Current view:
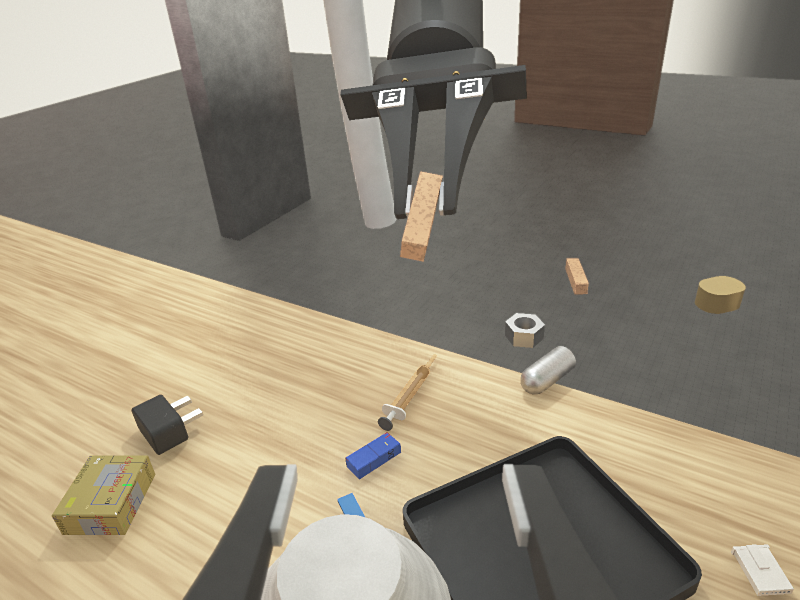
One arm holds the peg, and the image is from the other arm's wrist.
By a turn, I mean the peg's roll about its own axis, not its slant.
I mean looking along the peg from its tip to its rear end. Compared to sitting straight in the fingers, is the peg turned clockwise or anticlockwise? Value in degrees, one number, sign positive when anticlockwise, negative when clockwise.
-16
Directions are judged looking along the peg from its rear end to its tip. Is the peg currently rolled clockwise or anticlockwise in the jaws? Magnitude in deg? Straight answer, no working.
Anticlockwise, 16°
